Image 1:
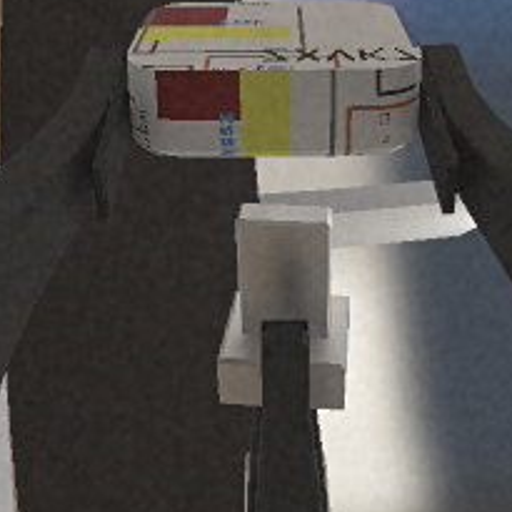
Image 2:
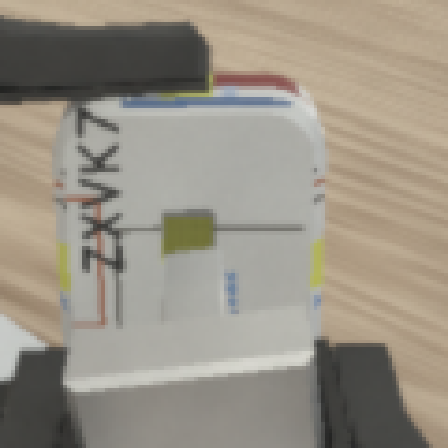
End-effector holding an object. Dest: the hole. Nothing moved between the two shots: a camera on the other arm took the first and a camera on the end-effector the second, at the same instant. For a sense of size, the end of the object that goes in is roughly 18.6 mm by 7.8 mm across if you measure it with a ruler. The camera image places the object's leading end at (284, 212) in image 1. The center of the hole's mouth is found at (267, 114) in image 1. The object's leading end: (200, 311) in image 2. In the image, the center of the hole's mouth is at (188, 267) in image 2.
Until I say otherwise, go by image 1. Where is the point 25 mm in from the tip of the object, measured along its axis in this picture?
(286, 314)
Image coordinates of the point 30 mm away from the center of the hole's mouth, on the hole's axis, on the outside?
(269, 253)
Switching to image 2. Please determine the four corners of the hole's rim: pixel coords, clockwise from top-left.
(160, 210), (214, 209), (214, 323), (163, 324)
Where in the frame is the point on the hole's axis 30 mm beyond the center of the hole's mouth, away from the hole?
(186, 360)
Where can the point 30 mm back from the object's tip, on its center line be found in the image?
(203, 424)
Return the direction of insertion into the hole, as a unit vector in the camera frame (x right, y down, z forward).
[-0.07, -0.45, 0.89]
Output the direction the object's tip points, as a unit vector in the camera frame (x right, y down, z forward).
[-0.08, -0.45, 0.89]
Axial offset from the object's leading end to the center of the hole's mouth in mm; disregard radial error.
21.8 mm
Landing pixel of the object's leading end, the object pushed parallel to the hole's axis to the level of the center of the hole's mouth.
(200, 249)
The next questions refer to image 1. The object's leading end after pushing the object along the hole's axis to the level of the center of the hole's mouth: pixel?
(283, 110)
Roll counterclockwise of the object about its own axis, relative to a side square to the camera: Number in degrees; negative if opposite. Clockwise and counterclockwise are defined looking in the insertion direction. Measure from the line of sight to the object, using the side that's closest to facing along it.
6
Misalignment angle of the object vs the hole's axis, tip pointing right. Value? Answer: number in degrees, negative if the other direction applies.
0
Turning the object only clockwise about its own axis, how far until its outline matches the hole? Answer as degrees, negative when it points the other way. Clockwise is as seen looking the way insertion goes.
7
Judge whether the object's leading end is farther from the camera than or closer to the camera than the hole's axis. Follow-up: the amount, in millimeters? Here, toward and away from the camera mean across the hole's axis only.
Farther, 1.8 mm
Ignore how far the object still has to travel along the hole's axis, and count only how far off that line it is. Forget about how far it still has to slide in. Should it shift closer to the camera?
Yes
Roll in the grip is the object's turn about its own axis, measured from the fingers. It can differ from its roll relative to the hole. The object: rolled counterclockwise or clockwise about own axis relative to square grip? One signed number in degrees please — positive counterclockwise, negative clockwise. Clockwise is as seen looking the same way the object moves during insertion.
7
